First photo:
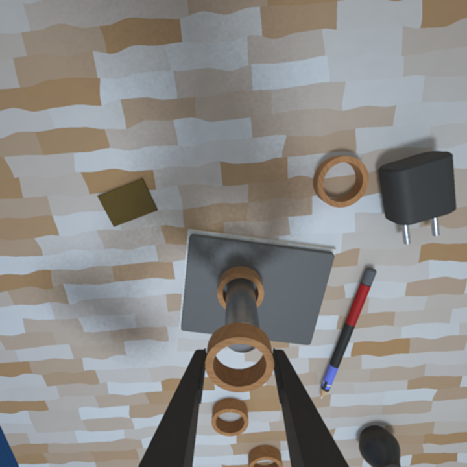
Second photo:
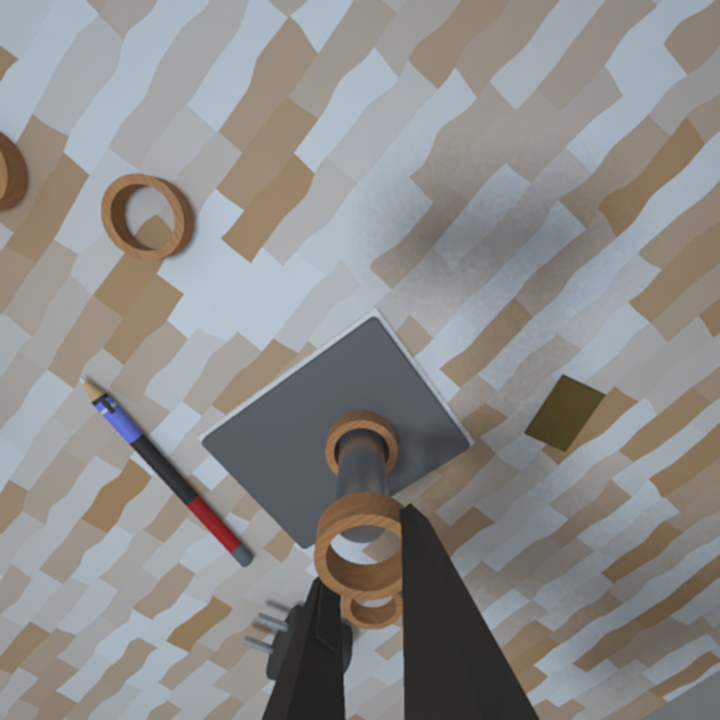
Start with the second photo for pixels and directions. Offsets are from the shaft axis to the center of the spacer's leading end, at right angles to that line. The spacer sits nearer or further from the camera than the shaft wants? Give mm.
Nearer, 1.5 mm.

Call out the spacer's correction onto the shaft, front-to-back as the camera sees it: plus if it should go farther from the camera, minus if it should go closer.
+1.5 mm

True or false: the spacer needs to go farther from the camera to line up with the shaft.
True

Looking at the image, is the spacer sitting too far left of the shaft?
No
